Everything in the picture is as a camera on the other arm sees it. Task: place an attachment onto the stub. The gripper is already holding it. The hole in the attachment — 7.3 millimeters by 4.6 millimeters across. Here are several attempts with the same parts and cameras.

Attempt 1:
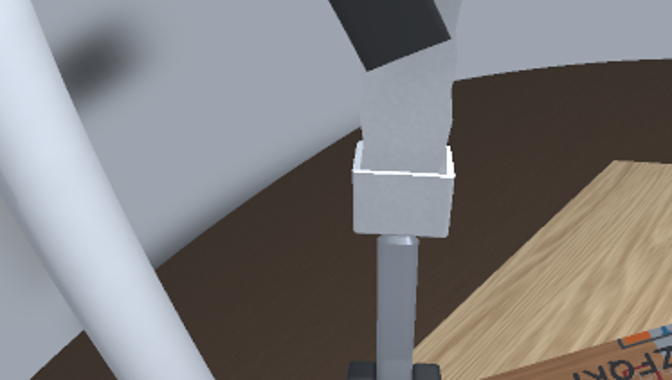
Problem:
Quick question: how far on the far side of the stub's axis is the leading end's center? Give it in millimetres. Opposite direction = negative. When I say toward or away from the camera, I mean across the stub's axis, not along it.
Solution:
-1.1
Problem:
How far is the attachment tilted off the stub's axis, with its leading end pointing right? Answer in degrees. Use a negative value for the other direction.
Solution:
-1
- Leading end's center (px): (400, 216)
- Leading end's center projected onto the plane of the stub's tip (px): (400, 236)

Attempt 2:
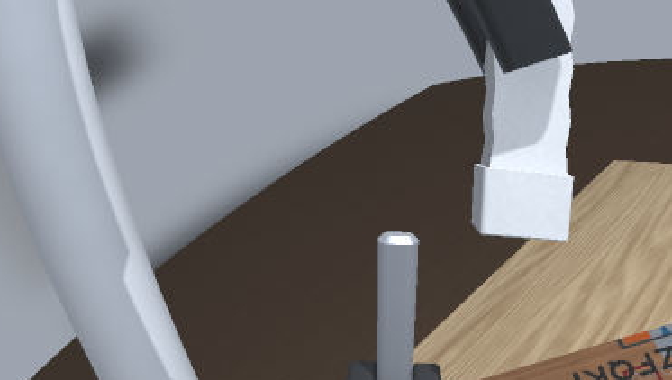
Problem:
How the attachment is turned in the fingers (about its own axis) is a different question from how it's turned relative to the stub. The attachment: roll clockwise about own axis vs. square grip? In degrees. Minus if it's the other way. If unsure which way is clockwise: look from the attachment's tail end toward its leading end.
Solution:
0
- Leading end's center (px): (517, 231)
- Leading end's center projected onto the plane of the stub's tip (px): (516, 239)

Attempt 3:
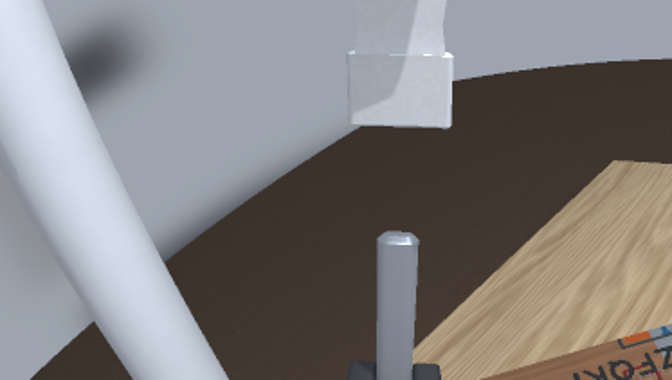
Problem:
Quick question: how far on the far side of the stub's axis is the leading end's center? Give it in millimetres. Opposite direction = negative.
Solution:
0.0
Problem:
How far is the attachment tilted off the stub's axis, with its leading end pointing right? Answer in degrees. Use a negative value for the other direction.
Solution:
0
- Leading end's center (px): (399, 119)
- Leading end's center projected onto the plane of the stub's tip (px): (398, 234)
